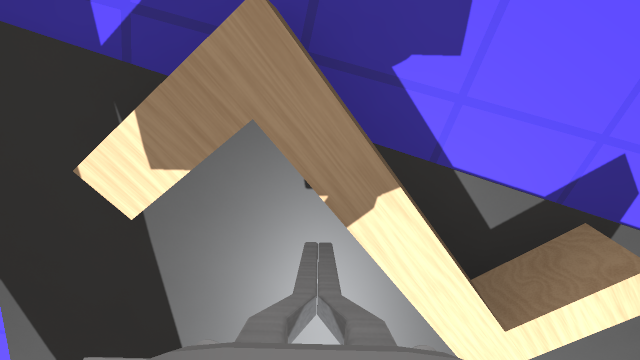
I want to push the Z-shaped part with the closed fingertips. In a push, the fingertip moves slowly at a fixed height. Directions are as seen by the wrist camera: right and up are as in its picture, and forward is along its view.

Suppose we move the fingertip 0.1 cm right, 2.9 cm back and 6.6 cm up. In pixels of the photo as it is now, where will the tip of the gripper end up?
(322, 21)

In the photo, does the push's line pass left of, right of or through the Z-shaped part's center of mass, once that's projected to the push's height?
Left of it

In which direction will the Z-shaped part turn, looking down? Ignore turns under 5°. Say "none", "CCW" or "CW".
CW

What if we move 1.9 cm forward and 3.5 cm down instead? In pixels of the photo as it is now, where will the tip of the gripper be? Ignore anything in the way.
(318, 324)
